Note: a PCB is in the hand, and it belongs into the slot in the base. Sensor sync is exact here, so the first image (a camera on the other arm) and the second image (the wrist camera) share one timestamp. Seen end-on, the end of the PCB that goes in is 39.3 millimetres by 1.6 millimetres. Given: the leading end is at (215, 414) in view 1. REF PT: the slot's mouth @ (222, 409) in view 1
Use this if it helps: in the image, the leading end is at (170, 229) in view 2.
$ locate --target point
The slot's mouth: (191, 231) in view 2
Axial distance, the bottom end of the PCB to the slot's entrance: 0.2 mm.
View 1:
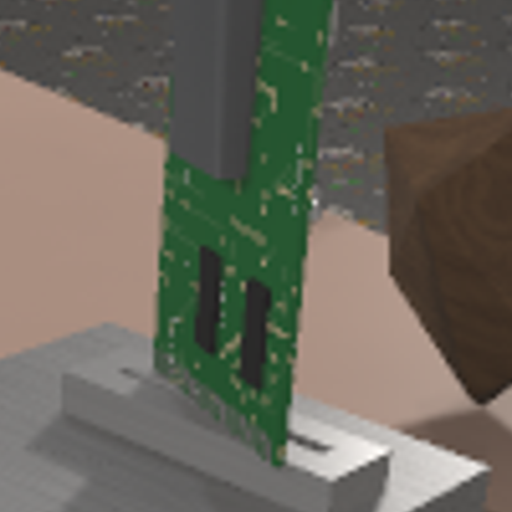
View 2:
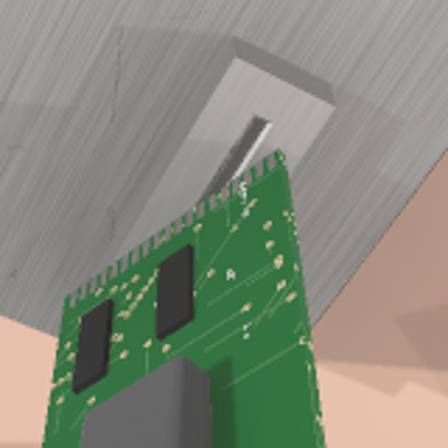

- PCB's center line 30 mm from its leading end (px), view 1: (230, 222)
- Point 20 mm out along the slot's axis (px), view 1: (232, 284)
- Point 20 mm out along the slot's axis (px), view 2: (190, 321)
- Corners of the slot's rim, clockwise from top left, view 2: (254, 118), (268, 124), (135, 331), (123, 326)
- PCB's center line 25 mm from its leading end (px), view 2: (166, 344)
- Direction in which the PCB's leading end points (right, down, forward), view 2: [0.02, -0.60, 0.80]
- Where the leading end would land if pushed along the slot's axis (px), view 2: (170, 228)
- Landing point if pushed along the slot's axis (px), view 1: (215, 415)
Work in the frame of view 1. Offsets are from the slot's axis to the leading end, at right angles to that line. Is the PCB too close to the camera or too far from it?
Too close
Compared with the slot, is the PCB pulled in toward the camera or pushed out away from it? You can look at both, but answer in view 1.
Pulled in
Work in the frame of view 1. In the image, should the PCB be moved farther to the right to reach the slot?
Yes
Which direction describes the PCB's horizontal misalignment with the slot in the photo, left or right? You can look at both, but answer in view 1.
Left
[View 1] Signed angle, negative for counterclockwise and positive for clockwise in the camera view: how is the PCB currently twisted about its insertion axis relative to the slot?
22.4°
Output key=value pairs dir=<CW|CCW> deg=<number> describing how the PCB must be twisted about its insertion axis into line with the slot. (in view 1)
dir=CCW deg=22.4
